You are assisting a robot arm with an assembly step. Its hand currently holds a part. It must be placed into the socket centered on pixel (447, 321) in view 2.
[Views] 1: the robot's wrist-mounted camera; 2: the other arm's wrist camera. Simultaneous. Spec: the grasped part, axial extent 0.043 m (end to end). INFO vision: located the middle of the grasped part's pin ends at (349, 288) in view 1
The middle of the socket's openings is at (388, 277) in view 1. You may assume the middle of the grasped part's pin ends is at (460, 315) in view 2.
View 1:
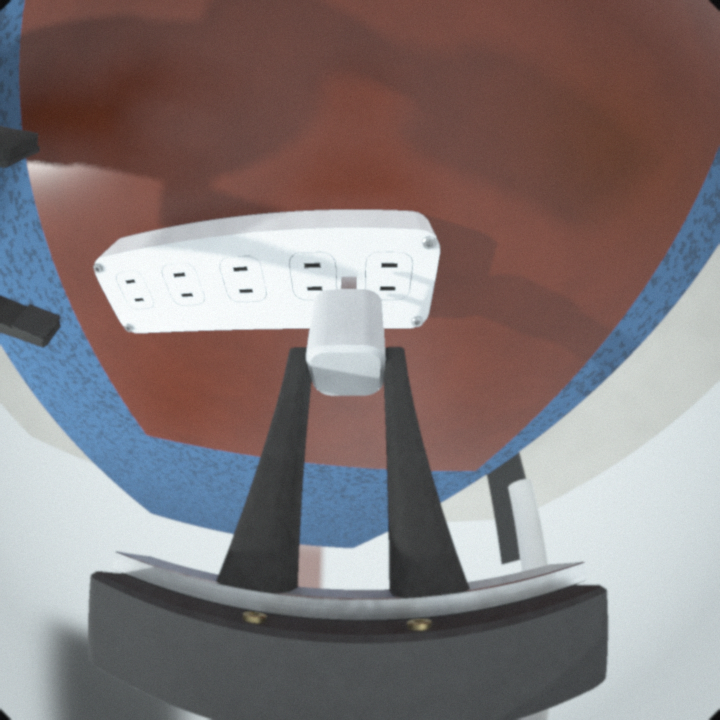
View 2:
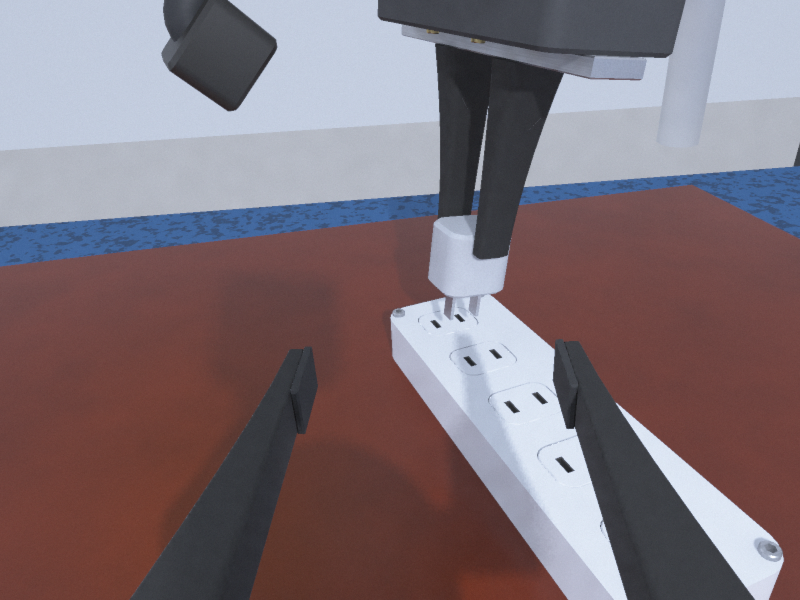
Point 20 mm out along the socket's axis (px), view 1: (392, 303)
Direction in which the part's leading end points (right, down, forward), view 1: [0.00, -0.82, 0.58]
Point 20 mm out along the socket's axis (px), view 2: (447, 284)
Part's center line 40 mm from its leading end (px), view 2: (472, 231)
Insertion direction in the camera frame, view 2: [0.04, 0.87, 0.49]
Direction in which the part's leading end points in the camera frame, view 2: [-0.07, 0.89, 0.45]
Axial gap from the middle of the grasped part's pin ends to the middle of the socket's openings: 13 mm
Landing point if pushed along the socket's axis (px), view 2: (460, 339)
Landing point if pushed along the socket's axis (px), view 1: (350, 273)

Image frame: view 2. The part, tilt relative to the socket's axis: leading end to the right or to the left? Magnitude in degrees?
Left, 6°

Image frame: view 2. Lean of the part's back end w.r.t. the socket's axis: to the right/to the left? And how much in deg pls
Right, 6°

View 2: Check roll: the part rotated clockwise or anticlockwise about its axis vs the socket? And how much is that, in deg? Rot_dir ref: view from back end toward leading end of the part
Anticlockwise, 1°

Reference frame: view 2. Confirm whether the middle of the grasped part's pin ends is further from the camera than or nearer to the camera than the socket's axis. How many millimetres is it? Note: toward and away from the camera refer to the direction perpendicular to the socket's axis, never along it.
Nearer, 16 mm

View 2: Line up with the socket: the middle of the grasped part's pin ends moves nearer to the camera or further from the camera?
Further

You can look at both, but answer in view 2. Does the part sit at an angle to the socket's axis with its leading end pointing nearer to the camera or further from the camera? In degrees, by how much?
Nearer, 3°
